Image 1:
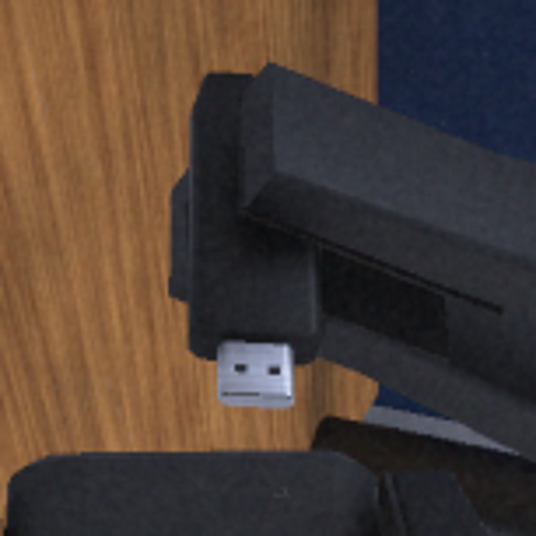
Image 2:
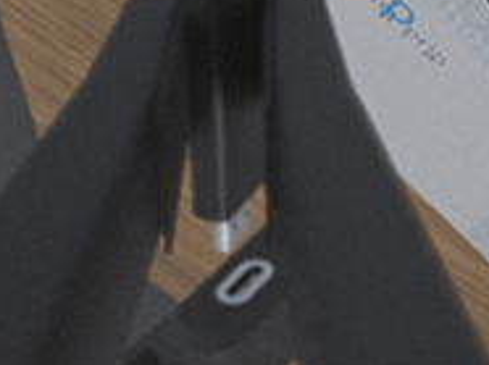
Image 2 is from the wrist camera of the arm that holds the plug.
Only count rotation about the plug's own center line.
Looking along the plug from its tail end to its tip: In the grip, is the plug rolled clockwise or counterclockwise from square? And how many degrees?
24° clockwise
